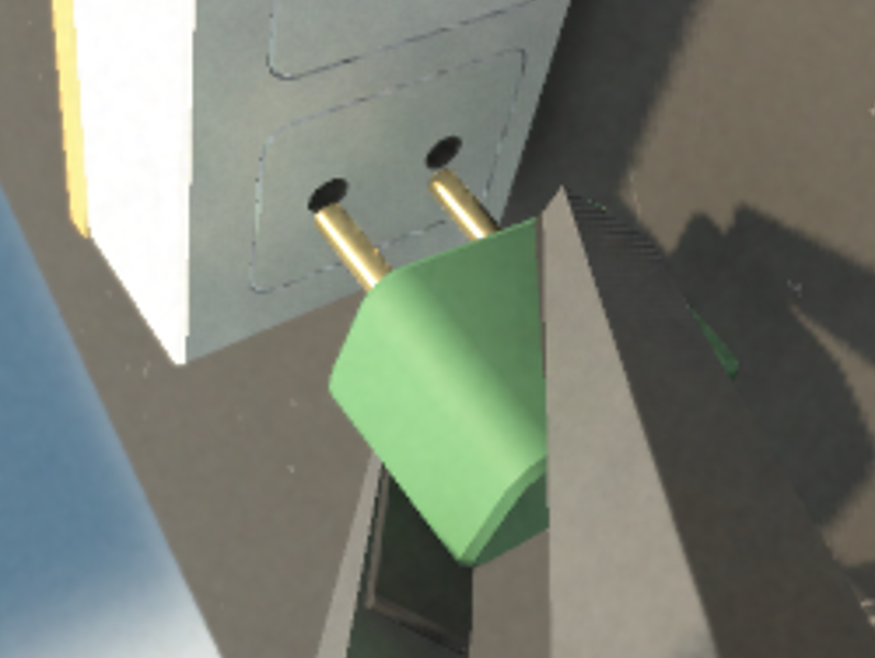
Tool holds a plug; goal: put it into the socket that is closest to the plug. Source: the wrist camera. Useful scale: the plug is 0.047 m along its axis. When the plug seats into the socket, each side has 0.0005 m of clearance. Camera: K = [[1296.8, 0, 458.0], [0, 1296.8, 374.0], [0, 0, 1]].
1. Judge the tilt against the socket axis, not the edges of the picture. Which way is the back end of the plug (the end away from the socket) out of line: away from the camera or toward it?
Away from the camera
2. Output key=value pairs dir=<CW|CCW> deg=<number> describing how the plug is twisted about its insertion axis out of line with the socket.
dir=CW deg=9
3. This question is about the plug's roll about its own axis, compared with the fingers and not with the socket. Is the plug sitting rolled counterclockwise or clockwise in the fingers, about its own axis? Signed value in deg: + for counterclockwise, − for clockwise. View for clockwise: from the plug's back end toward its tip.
+22
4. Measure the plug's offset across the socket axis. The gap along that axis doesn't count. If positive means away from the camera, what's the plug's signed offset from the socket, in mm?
-6 mm
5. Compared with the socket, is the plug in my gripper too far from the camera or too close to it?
It's too close to the camera.
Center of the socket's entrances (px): (387, 173)
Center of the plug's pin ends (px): (384, 195)
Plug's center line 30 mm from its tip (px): (522, 363)
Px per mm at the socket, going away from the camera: 3.9
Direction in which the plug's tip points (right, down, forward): [-0.59, -0.74, 0.33]
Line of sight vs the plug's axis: 63 degrees
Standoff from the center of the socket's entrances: 6 mm
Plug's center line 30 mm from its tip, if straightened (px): (516, 361)
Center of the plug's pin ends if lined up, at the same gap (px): (411, 204)
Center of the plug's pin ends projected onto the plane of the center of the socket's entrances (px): (359, 164)
